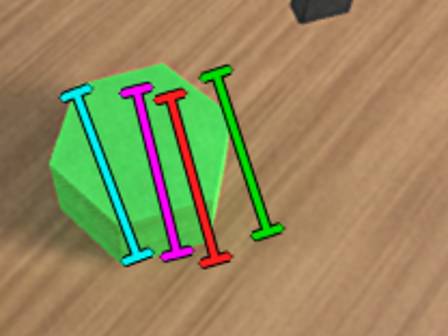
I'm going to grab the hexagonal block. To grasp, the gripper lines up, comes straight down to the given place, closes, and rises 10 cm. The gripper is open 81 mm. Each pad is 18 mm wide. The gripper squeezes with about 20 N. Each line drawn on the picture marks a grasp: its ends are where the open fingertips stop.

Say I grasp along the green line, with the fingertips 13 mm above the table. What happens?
A finger catches its edge, and pushes it aside.
